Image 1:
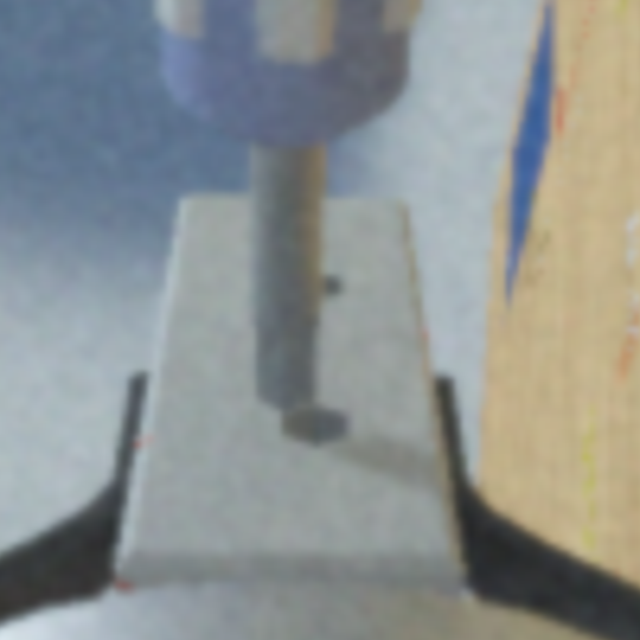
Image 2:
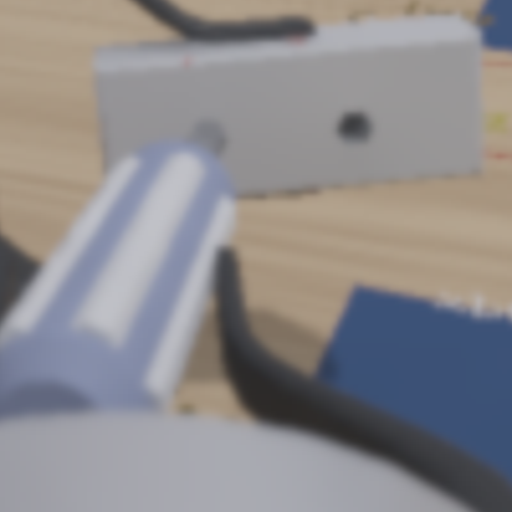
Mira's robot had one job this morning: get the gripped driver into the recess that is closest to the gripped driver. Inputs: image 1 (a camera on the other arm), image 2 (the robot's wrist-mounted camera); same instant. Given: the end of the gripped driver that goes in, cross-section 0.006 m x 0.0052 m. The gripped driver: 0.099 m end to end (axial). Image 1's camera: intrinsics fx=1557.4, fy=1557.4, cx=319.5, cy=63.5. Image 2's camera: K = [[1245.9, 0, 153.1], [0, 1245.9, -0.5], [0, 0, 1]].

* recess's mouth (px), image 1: [315, 425]
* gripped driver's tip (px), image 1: [286, 390]
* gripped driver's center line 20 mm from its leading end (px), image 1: [286, 206]
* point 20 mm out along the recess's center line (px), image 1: [318, 215]
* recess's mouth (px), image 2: [207, 141]
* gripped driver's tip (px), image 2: [209, 133]
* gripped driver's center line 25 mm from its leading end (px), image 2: [184, 182]
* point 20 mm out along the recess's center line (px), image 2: [217, 178]
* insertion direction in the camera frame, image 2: [-0.03, -0.19, 0.98]
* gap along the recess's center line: 3.3 mm
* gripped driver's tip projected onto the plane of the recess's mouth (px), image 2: [207, 127]
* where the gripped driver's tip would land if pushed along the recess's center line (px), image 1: [286, 423]
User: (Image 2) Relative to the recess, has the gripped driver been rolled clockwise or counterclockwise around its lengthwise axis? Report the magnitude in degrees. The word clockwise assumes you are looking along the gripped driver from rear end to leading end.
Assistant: Hard to tell from this view: probably between 28° clockwise and 8° counterclockwise. I'd look again from closer, or from another side.
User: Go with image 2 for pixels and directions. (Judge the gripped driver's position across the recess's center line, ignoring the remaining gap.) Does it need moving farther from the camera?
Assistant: Yes.
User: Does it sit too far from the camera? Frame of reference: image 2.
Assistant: No.
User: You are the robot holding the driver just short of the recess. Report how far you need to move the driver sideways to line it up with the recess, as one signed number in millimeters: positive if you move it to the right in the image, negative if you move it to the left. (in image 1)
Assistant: +2.5 mm
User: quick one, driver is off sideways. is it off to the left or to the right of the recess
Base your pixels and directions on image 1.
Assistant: to the left
